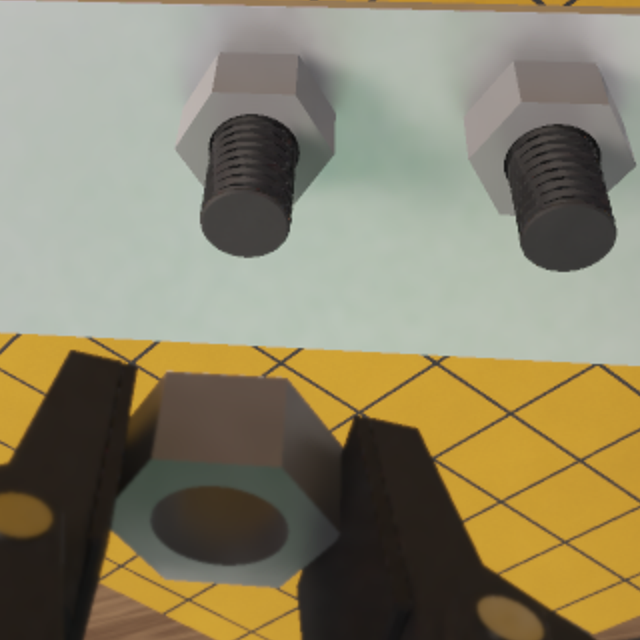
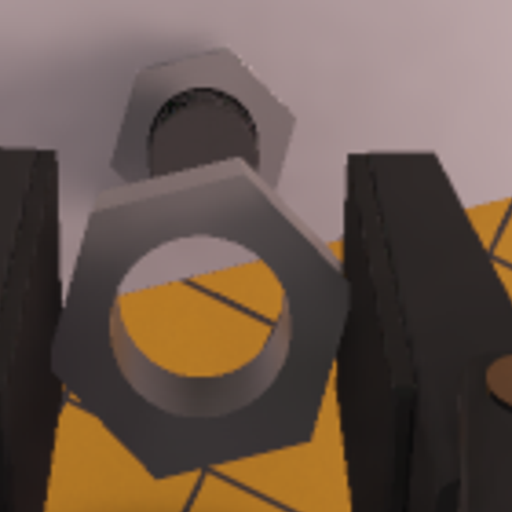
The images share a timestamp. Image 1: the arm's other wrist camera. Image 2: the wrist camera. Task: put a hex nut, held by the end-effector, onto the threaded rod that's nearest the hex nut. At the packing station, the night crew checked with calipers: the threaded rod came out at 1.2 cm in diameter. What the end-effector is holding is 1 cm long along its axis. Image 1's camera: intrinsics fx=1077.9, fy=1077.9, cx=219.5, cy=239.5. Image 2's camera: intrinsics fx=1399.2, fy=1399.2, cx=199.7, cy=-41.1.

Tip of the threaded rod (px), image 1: [244, 226]
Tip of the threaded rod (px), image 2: [203, 158]
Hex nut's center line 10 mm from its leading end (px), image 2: [200, 326]
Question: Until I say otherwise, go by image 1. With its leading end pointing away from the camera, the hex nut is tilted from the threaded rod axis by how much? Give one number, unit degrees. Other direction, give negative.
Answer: 0
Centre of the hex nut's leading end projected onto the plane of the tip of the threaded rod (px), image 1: [256, 192]
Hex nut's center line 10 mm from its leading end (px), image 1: [219, 525]
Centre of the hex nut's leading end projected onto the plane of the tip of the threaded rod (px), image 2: [201, 214]
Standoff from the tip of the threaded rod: 37.9 mm
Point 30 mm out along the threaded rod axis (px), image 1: [222, 410]
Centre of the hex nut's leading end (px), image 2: [200, 294]
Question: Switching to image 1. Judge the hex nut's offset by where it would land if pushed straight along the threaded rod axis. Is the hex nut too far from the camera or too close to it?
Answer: Too close to the camera, by 5.7 mm.
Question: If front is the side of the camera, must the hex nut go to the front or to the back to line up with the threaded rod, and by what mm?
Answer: To the back, 5.7 mm.
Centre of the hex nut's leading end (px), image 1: [229, 437]
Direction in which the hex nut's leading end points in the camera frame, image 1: [0.10, -0.66, 0.74]
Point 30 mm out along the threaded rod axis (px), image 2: [203, 203]
